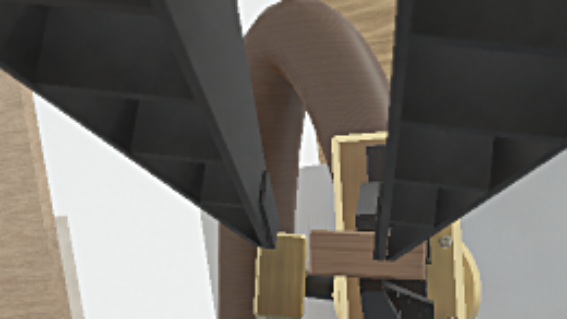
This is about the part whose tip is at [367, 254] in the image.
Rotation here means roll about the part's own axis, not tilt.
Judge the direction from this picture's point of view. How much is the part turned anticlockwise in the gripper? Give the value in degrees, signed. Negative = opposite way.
-6
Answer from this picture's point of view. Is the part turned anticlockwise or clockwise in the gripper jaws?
clockwise
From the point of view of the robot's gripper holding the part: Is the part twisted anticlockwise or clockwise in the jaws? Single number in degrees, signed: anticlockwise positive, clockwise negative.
+6
